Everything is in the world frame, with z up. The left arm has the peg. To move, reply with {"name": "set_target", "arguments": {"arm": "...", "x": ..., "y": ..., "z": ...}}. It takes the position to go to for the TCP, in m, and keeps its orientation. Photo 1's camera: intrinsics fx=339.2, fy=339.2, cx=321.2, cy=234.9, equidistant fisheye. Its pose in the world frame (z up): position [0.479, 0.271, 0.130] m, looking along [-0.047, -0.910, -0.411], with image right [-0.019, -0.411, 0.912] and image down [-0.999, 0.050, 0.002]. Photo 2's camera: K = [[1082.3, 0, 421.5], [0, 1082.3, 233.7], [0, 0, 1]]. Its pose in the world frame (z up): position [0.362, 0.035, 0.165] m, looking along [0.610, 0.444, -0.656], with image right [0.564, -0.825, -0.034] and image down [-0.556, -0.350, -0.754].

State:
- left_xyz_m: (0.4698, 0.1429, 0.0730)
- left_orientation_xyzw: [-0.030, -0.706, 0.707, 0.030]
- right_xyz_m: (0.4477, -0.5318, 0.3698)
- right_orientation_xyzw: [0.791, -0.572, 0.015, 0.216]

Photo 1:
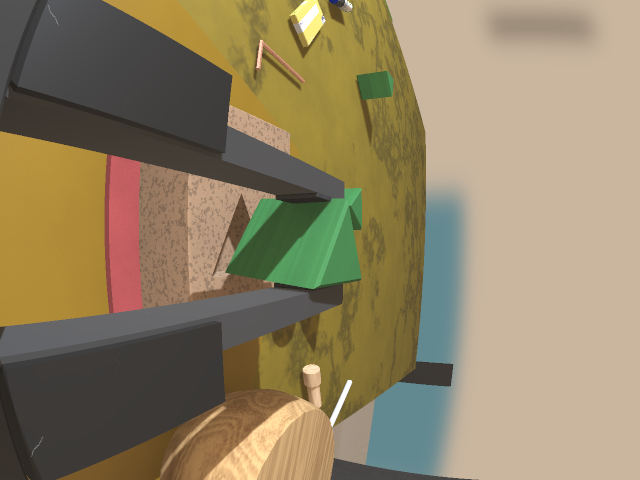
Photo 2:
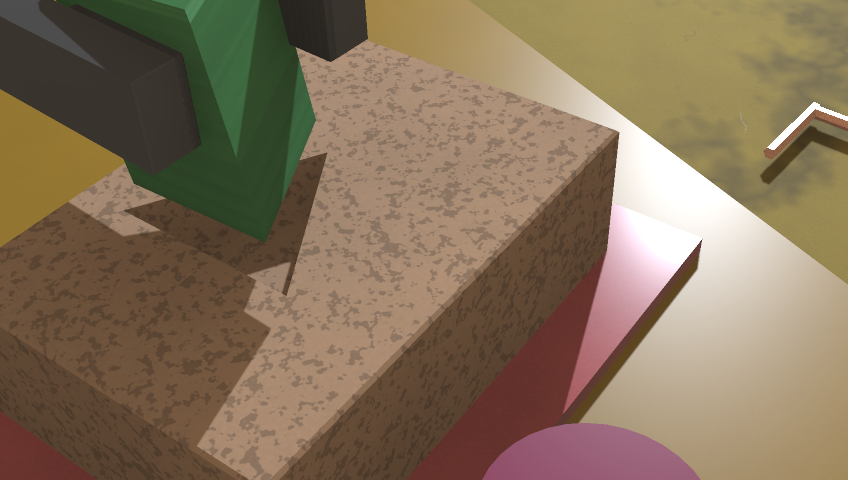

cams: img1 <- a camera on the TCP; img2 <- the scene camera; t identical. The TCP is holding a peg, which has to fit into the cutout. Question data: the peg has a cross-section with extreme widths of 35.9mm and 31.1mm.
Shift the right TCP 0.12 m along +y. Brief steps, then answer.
Now at (0.4477, -0.5318, 0.3698)
Move by (0.0000, 0.1200, 0.0000)
x: 0.4477 + 0.0000 = 0.4477
y: -0.5318 + 0.1200 = -0.4118
z: 0.3698 + 0.0000 = 0.3698
Answer: {"name": "set_target", "arguments": {"arm": "right", "x": 0.4477, "y": -0.4118, "z": 0.3698}}
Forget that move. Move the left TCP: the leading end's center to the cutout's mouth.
{"name": "set_target", "arguments": {"arm": "left", "x": 0.4698, "y": 0.1428, "z": 0.0656}}
